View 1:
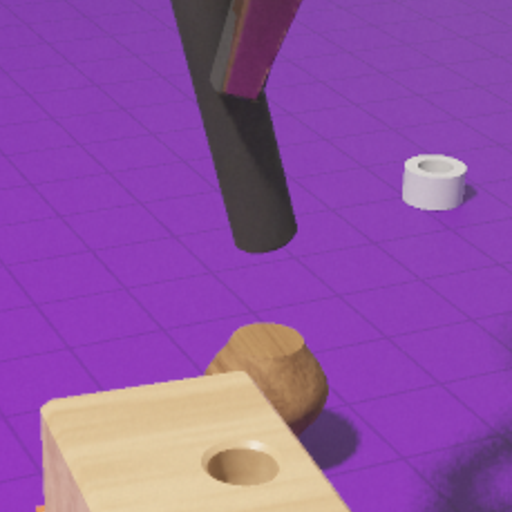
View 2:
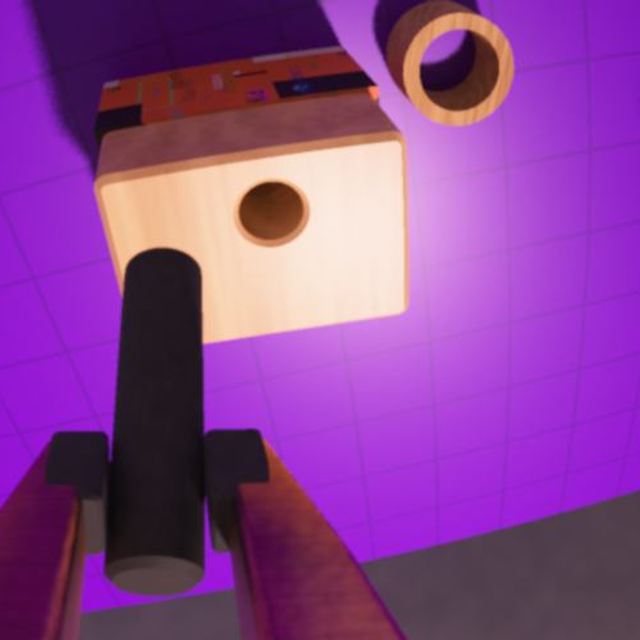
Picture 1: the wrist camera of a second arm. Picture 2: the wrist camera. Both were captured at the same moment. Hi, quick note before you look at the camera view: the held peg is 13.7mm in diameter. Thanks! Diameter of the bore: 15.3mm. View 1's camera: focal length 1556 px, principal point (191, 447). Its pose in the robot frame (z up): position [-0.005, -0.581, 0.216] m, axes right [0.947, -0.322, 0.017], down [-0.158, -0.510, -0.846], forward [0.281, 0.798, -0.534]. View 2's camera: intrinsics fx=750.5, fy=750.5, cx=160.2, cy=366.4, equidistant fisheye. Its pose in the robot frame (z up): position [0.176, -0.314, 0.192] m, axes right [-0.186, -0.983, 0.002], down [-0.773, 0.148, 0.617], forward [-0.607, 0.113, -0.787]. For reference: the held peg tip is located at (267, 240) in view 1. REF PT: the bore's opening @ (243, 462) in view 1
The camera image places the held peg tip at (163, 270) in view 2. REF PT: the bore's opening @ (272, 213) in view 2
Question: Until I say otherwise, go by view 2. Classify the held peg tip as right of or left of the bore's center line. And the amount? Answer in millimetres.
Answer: 23 mm left

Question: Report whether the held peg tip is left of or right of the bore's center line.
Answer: left

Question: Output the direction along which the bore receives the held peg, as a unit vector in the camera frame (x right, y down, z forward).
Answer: [0.00, -0.62, 0.79]

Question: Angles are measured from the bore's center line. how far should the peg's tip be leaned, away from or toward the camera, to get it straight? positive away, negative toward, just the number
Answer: +15°

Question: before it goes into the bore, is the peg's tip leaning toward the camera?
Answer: yes

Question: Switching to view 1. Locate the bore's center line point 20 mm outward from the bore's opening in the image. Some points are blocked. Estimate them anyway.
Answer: (246, 379)

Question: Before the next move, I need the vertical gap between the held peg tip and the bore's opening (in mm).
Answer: 39

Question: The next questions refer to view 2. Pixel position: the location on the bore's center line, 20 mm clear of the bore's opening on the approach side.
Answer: (284, 257)

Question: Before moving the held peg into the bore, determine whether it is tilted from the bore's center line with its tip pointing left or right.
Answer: right

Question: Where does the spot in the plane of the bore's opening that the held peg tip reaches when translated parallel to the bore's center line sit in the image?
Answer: (162, 180)

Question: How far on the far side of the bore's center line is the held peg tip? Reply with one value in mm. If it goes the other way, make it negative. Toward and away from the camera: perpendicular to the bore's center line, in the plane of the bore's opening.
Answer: -12

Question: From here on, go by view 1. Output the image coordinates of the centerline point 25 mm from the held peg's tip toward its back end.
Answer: (239, 131)

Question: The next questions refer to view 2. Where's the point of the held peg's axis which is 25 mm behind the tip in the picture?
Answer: (159, 386)

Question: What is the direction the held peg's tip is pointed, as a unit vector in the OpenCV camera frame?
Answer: [0.02, -0.80, 0.60]

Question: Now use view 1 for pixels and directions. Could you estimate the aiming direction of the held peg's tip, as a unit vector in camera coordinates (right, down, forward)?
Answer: [0.25, 0.81, 0.53]

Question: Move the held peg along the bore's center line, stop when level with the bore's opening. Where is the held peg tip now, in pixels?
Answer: (259, 400)
